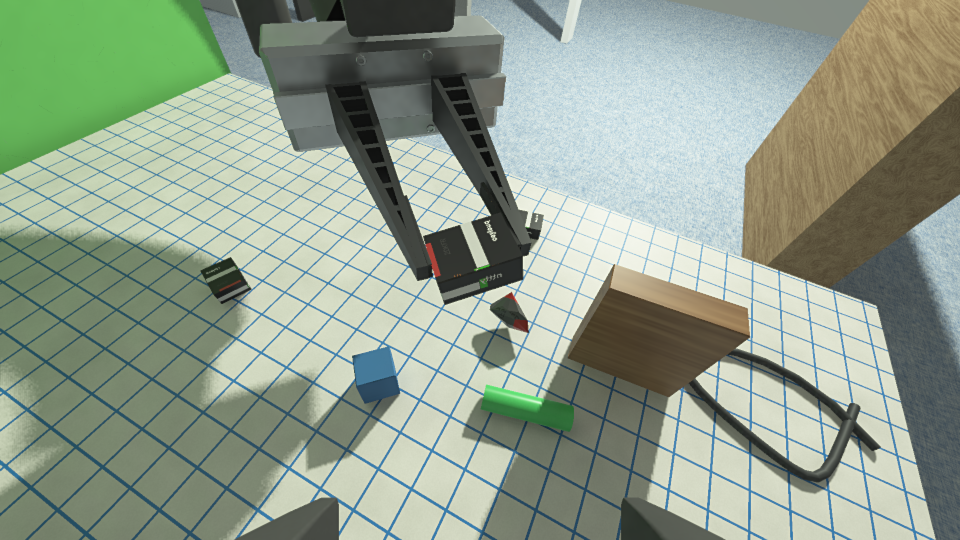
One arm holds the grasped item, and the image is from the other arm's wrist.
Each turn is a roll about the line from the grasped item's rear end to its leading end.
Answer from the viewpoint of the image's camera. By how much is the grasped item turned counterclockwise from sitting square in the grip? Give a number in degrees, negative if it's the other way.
+10
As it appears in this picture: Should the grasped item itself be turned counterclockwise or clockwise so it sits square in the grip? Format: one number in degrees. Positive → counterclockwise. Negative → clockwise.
-10
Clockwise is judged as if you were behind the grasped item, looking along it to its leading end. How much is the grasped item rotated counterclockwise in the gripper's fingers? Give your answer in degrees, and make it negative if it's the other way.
-10
